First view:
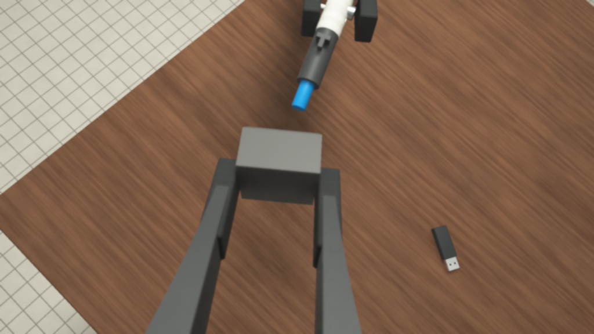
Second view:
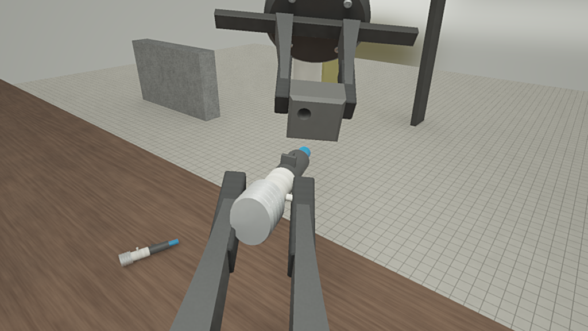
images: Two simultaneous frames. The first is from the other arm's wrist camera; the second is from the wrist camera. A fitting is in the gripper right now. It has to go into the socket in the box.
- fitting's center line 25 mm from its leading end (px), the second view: [289, 170]
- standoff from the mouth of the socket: 22 mm
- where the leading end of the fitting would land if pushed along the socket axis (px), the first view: [294, 152]
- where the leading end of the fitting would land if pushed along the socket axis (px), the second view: [304, 125]
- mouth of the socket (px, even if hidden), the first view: [297, 142]
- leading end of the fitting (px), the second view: [304, 152]
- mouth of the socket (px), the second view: [304, 114]
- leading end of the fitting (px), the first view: [298, 108]

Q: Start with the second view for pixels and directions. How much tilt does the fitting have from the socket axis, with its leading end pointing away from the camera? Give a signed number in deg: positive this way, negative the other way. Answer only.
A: 22

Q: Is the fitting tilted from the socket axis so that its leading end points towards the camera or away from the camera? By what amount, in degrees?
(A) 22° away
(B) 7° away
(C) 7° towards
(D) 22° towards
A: A
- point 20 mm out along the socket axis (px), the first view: [301, 101]
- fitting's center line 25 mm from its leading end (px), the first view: [318, 56]
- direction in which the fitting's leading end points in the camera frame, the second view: [0.27, -0.34, 0.90]
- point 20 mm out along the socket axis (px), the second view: [303, 138]

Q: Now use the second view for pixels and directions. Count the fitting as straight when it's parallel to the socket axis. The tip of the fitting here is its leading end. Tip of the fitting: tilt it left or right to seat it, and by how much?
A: Left by 14°

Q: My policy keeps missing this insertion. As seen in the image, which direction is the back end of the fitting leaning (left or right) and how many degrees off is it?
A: Left, 14 degrees

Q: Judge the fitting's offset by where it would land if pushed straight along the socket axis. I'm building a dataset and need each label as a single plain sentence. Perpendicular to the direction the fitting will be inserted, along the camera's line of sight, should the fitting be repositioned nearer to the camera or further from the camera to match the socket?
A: It should be repositioned nearer to the camera.

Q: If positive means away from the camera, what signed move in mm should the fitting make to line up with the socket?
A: -7 mm

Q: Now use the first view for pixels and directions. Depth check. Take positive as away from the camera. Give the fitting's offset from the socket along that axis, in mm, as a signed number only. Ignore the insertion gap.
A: +7

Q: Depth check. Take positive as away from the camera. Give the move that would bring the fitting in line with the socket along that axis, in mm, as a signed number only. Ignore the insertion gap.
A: -7
